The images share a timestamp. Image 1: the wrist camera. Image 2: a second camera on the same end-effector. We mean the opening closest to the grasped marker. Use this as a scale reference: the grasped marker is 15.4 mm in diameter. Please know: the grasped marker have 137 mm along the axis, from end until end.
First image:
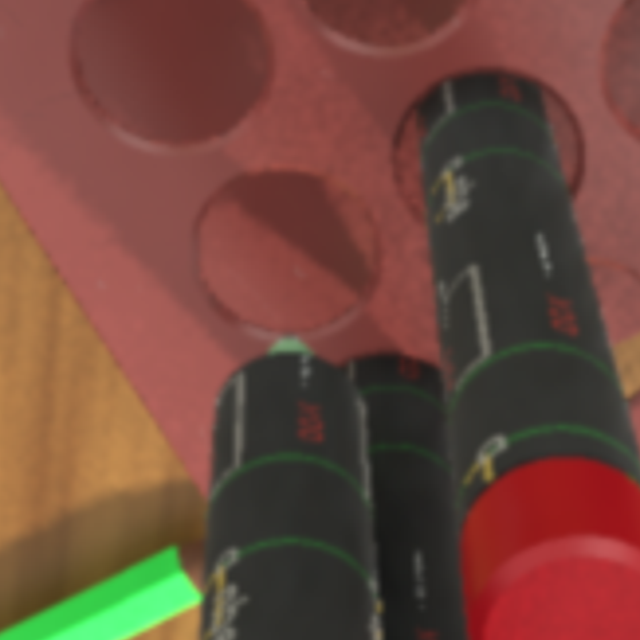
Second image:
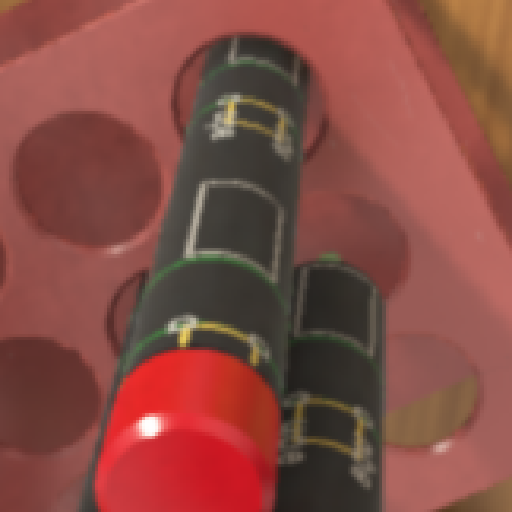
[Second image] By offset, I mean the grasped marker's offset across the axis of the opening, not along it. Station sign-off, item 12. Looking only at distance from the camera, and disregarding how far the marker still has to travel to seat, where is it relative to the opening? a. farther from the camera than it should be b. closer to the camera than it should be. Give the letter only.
b

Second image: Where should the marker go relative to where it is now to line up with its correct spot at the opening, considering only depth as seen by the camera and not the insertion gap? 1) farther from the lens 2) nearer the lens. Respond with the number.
1

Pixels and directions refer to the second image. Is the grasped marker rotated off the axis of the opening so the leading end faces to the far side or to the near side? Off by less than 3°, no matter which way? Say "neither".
neither

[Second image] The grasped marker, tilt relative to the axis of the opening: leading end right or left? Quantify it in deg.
right, 1°

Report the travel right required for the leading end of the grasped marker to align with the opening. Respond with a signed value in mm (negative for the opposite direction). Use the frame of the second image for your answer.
1
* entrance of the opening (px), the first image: (286, 255)
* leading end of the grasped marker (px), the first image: (289, 339)
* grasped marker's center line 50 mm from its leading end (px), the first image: (290, 580)
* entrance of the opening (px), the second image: (335, 259)
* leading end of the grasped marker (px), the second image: (331, 256)
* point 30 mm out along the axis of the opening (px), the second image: (332, 355)
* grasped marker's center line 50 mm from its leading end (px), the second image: (315, 435)
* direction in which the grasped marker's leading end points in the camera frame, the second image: [-0.07, -0.45, 0.89]
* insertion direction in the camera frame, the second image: [-0.09, -0.46, 0.88]
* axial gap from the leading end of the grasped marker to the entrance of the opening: 11 mm
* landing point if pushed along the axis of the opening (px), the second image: (332, 224)
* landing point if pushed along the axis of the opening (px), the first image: (291, 299)
